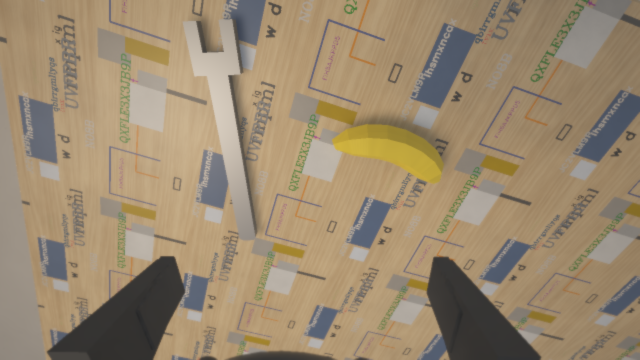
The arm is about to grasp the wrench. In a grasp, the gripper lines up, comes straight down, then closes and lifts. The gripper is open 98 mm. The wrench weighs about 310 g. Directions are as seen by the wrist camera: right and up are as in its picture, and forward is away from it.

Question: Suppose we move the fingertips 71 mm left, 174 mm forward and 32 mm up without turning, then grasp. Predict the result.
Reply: It's held firmly, and lifts cleanly.
